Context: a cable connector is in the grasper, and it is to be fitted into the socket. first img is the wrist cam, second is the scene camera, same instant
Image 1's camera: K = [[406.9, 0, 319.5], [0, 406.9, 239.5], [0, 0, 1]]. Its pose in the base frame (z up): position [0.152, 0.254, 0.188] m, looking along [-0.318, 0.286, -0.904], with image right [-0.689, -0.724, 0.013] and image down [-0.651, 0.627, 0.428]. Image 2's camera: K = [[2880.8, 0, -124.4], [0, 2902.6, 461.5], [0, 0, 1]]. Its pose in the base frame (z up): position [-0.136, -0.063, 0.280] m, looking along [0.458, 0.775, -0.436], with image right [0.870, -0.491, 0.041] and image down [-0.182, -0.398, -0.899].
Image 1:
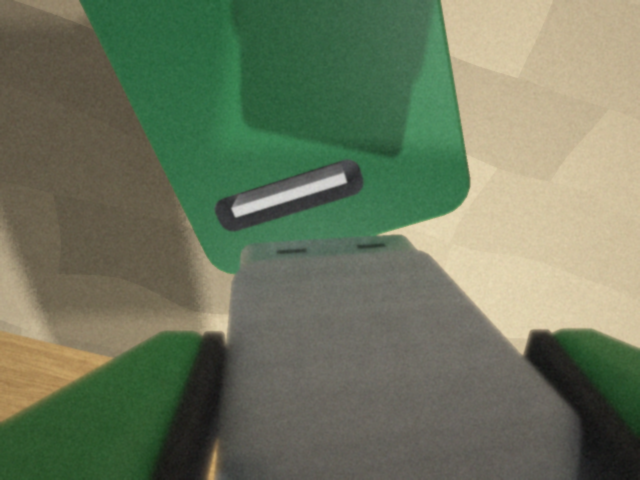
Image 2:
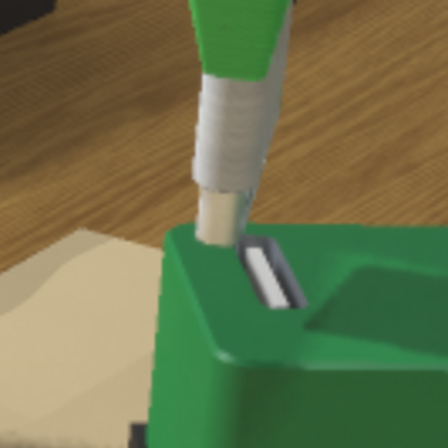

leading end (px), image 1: [327, 255]
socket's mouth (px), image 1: [288, 196]
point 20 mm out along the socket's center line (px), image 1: [280, 238]
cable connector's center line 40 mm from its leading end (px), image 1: [401, 448]
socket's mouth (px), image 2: [268, 270]
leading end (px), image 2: [231, 199]
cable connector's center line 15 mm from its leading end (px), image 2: [240, 112]
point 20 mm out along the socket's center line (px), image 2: [280, 152]
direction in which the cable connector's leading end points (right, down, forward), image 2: [-0.03, 0.83, 0.56]
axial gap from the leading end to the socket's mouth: 14.0 mm
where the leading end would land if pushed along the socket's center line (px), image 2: [222, 282]
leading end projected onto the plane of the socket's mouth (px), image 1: [325, 225]
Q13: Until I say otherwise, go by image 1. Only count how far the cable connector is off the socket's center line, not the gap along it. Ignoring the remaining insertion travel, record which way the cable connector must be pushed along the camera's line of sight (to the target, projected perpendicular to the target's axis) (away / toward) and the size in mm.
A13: Toward, 5.9 mm
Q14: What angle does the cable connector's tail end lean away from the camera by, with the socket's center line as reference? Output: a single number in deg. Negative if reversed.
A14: -2
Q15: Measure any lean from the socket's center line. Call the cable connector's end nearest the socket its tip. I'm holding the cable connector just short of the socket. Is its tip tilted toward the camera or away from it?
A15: Away from the camera.
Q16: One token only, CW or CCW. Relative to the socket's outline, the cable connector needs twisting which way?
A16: CCW
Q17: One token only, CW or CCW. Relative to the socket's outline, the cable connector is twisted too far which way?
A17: CW
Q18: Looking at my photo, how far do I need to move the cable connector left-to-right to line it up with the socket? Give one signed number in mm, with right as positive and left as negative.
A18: -7.9 mm
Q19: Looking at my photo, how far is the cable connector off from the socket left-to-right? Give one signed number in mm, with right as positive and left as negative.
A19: +7.9 mm
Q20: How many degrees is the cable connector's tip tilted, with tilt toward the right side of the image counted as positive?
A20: -8°
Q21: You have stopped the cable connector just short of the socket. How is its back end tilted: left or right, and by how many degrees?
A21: Right, 8°
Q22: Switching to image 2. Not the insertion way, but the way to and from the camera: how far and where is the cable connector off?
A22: 7.0 mm too close to the camera
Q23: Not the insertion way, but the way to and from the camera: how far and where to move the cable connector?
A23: 7.0 mm farther from the camera
